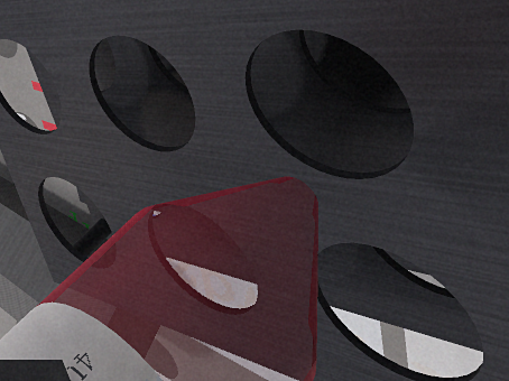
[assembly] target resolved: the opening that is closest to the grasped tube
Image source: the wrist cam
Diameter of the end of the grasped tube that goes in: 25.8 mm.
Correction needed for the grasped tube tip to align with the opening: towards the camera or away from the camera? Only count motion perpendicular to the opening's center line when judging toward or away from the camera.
towards
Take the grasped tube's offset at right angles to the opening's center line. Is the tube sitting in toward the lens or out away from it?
out
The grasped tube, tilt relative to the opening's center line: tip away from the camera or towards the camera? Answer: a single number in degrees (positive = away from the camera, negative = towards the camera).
3
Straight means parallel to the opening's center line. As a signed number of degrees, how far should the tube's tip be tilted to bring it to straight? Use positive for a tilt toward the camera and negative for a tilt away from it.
+3°
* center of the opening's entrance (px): (322, 105)
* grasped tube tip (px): (296, 197)
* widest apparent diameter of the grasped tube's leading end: 51 px
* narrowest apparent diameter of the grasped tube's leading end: 32 px
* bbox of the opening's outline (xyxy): [245, 30, 412, 179]
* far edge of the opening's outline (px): (286, 151)
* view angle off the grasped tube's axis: 45°
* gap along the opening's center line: 16.9 mm
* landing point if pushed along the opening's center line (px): (344, 134)
